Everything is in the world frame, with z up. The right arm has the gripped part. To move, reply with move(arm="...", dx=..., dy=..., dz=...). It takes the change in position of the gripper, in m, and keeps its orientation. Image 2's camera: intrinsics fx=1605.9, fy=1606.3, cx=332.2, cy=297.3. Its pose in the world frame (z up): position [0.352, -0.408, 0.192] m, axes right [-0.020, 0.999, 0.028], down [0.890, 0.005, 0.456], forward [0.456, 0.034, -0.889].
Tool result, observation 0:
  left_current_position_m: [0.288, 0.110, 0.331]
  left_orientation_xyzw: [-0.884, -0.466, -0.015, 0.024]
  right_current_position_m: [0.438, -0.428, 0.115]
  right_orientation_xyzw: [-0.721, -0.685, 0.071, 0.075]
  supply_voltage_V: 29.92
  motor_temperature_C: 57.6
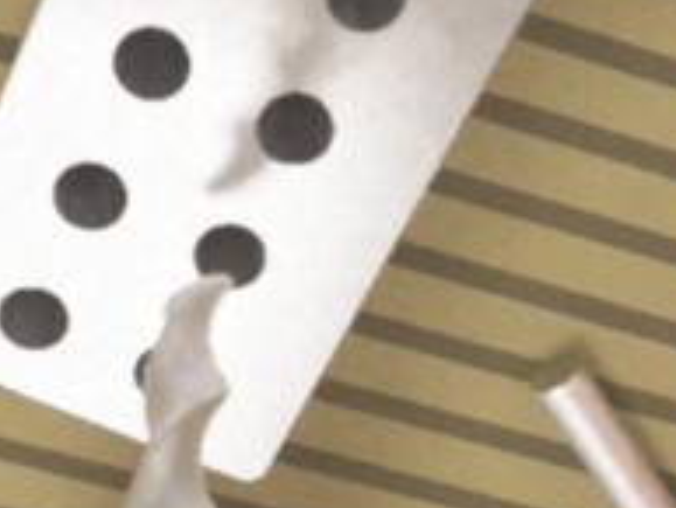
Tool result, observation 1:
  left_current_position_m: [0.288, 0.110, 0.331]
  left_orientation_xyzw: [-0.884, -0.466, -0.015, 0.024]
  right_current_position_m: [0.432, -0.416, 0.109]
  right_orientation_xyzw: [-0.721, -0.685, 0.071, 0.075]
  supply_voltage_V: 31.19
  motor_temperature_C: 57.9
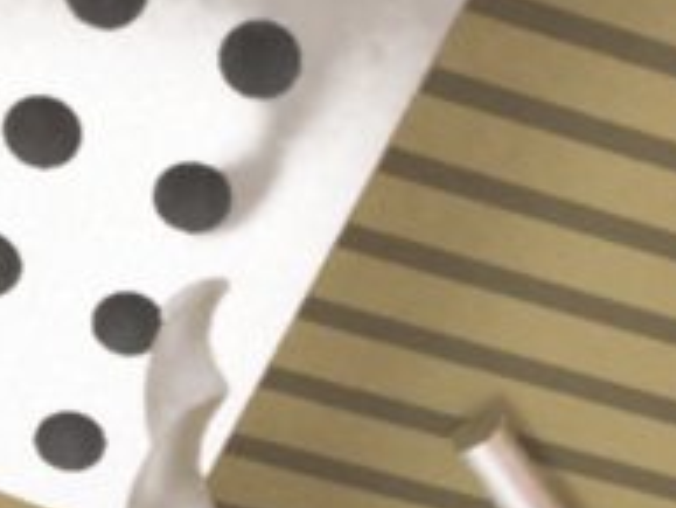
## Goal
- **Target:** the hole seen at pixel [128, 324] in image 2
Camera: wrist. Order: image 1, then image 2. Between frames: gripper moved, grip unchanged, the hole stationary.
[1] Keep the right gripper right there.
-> move(arm="right", dx=0.000, dy=0.000, dz=0.000)
